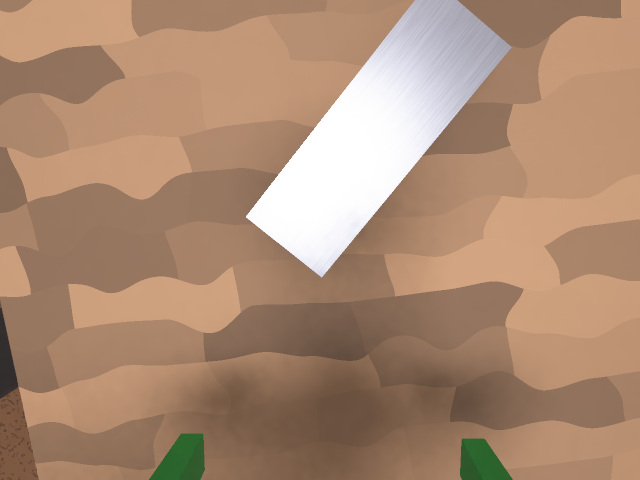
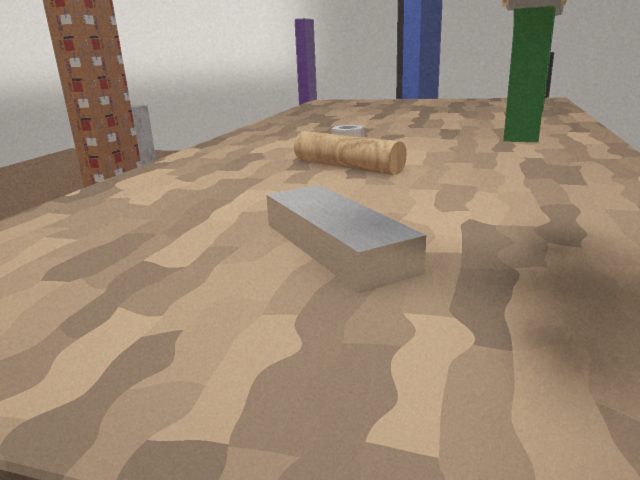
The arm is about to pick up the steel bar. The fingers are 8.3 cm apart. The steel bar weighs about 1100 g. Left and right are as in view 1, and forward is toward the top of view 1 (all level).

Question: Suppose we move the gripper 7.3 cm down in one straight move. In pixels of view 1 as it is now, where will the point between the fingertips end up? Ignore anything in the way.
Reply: [331, 361]

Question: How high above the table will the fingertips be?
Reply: 1.3 cm

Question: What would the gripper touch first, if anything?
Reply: Nothing

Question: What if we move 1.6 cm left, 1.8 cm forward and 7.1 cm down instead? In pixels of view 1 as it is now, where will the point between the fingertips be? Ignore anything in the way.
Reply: [298, 327]

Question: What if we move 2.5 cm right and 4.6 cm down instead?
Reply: [389, 387]
